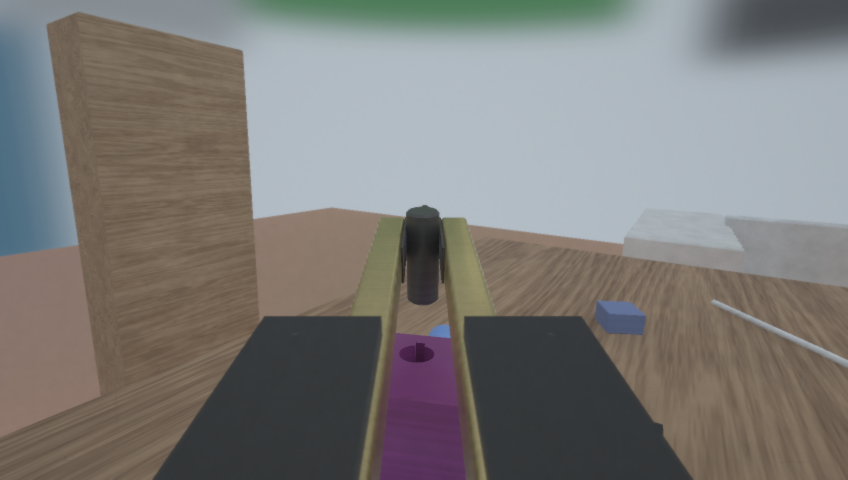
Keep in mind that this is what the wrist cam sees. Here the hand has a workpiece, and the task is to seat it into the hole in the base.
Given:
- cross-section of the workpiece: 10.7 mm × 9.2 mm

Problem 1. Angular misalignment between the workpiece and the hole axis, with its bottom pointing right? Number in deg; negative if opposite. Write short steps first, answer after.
Bottom at [422, 298]
20 mm back along its center line: [422, 234]
If it were straight, that would be at [424, 232]
The difference has a component of 1.4 px left
At about 3.56 px/mm, that's 1.4 / 3.56 = 0.4 mm
Its rear end leans asin(0.4 / 20) = 1° that way, so its bottom points right
Answer: 1
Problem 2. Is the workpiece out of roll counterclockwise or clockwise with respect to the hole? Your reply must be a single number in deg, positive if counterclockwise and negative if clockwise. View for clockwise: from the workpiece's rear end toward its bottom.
4
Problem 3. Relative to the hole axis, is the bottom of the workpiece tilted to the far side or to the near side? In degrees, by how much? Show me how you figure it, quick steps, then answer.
If it were straight, the workpiece would be seen about 69° from end-on
It's seen about 61° from end-on
Its rear end leans 69 - 61 = 8° to the near side, so its bottom points to the far side
Answer: far side, 8 deg
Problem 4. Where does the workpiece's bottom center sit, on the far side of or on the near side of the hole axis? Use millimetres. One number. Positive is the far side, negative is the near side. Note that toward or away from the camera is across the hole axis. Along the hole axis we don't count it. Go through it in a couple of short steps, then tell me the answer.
Bottom at [422, 298], hole at [416, 353]
Gap along the axis ≈ 10.5 mm
Pushed straight in, it lands at [422, 331]
Its miss has a component of 21.8 px to the far side
Scale that way ≈ 1.63 px/mm
Offset = 21.8 / 1.63 = 13.4 mm
Answer: 13.4
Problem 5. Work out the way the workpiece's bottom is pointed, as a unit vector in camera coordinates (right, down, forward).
[0.00, 0.94, 0.34]
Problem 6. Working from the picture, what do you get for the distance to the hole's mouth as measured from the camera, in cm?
11.4 cm
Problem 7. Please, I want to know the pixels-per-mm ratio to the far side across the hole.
1.8
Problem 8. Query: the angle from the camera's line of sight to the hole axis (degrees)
62 deg
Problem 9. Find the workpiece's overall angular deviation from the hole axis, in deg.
8 deg
